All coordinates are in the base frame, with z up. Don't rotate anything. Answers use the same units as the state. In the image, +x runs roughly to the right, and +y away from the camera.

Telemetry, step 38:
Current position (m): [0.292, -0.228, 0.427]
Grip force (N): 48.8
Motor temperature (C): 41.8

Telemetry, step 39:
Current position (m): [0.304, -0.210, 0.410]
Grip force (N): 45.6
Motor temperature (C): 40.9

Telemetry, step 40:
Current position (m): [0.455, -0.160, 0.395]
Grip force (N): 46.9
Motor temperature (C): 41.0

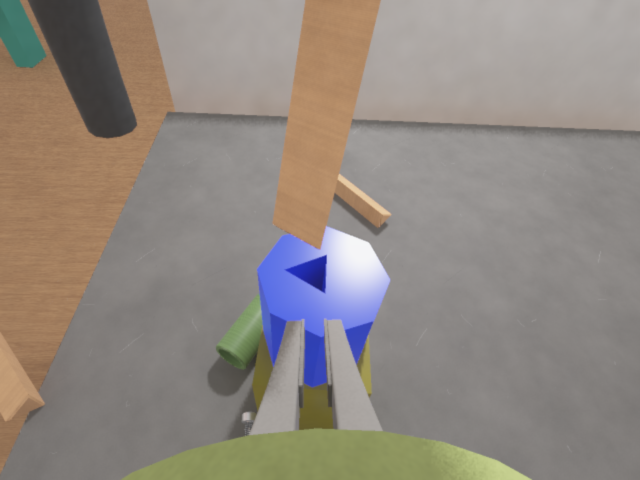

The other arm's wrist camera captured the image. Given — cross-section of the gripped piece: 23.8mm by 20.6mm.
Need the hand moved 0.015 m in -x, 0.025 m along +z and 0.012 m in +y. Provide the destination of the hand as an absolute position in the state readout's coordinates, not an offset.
[0.440, -0.148, 0.420]
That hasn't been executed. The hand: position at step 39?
[0.304, -0.210, 0.410]
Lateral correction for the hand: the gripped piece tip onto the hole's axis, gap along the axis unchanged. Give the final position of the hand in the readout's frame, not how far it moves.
[0.460, -0.151, 0.395]
